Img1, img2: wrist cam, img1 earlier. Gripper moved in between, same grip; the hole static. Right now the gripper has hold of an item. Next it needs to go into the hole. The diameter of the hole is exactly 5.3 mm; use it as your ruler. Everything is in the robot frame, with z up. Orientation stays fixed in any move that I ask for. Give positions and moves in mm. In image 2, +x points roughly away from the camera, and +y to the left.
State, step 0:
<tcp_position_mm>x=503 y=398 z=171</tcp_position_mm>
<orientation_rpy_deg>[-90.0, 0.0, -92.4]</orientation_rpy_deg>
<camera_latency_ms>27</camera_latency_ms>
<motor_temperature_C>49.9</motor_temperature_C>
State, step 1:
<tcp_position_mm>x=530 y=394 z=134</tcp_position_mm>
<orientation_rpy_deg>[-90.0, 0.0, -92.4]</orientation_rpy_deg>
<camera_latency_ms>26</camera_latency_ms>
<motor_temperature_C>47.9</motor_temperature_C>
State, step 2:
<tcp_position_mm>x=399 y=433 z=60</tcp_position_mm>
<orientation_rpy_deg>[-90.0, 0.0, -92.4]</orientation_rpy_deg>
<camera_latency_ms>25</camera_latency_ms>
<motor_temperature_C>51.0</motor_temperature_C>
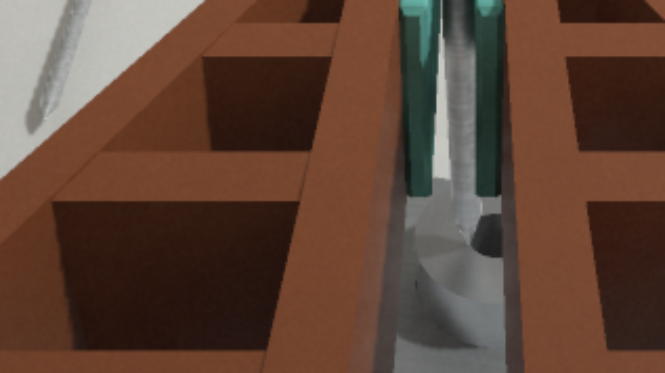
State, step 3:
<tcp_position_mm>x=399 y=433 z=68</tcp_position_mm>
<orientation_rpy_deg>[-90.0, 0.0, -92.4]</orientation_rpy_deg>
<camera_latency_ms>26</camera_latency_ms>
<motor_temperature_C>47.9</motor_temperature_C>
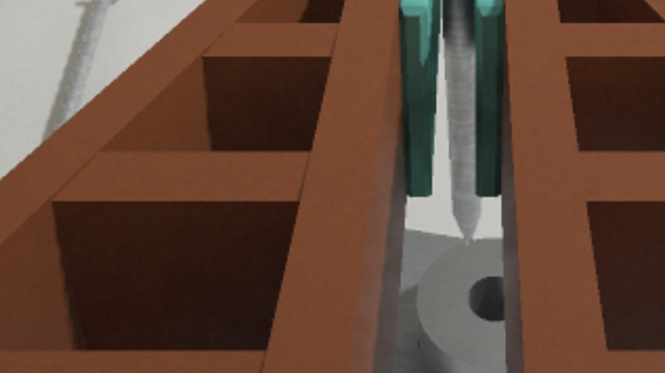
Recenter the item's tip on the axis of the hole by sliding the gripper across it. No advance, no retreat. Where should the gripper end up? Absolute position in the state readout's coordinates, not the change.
x=400 y=430 z=68
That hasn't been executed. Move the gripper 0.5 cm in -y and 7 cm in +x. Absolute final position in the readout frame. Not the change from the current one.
x=469 y=428 z=68
